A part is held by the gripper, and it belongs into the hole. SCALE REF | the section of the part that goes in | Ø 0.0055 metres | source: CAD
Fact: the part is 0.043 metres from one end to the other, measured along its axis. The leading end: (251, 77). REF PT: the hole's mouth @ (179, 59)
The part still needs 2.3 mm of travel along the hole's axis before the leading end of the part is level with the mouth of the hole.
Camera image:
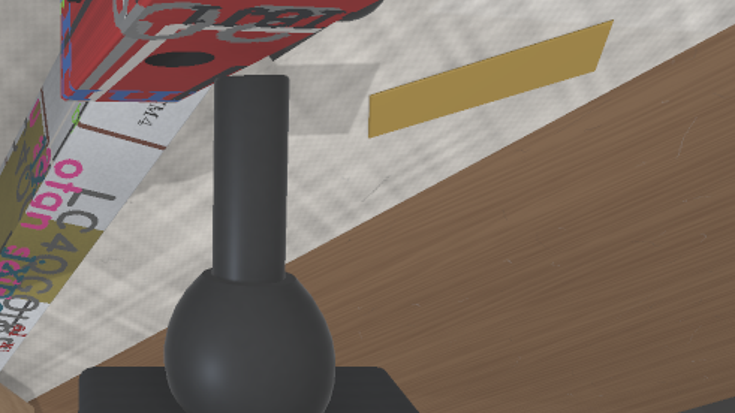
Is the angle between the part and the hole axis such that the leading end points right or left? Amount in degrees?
1° right

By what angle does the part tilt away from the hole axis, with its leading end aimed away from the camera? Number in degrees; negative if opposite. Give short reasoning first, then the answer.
If it were straight, the part would be seen about 79° from end-on
It's seen about 86° from end-on
Its tail end leans 86 - 79 = 7° away from the camera, so its leading end points toward the camera
=> -7

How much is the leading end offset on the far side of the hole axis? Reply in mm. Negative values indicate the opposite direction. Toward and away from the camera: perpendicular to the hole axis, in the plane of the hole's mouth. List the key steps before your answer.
Leading end at (251, 77), hole at (179, 59)
Gap along the axis ≈ 2.3 mm
Pushed straight in, it lands at (251, 47)
Its miss has a component of 7.3 px toward the camera
Scale that way ≈ 2.88 px/mm
Offset = 7.3 / 2.88 = 2.5 mm
=> -2.5
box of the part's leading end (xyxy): [214, 74, 289, 80]
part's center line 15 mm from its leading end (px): (248, 270)
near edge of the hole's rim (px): (177, 51)
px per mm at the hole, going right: 12.4
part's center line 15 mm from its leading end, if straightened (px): (253, 274)
